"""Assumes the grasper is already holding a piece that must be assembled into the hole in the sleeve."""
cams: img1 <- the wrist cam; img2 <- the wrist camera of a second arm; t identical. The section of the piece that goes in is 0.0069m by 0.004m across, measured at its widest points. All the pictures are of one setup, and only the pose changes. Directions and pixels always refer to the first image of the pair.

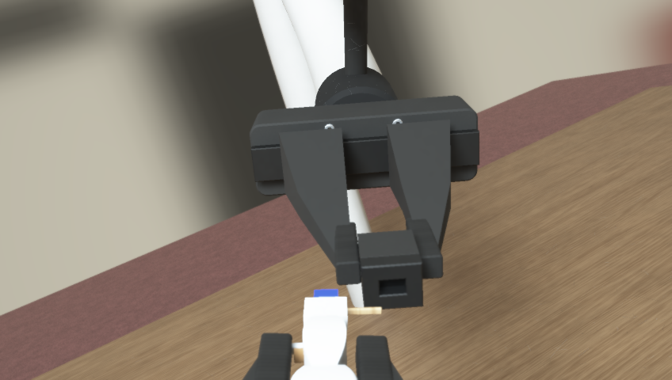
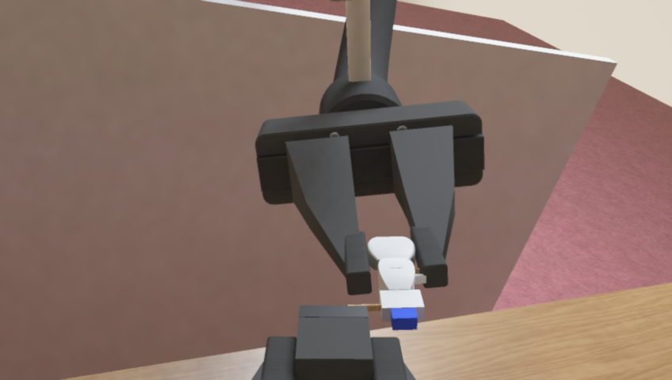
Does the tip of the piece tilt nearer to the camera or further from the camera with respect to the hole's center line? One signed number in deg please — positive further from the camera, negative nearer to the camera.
-1
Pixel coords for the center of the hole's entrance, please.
[392, 287]
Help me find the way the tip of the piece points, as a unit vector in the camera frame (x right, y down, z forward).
[0.00, -0.36, 0.93]

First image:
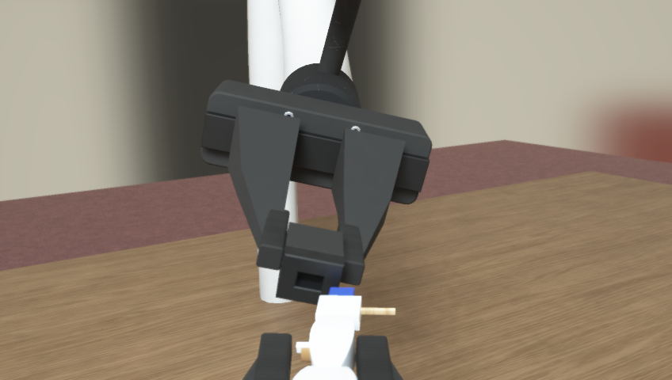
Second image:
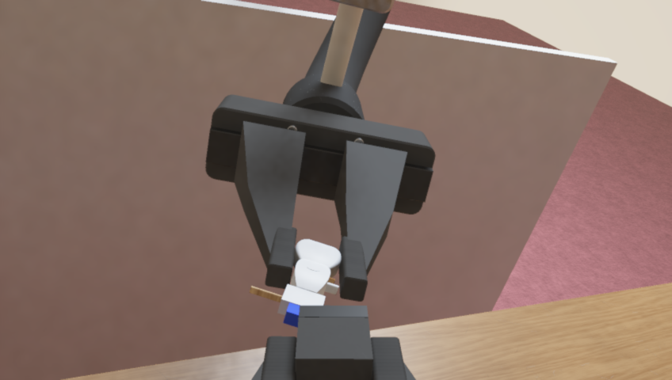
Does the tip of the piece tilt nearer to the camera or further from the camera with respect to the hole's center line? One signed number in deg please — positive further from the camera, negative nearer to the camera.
-3
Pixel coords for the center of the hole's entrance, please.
[309, 282]
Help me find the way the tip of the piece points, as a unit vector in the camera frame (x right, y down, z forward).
[0.11, -0.39, 0.91]

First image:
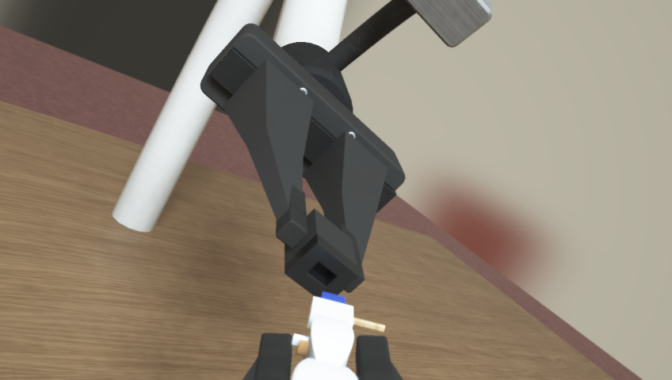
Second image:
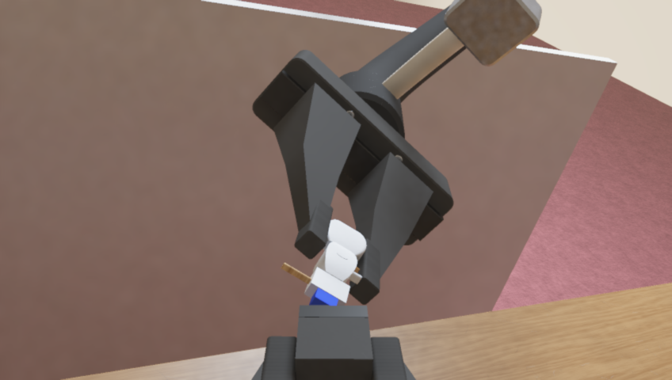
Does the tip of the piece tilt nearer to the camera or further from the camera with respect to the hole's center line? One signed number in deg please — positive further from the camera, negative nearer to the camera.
7
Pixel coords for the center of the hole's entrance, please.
[322, 275]
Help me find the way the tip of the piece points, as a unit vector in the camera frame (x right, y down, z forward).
[0.04, -0.30, 0.95]
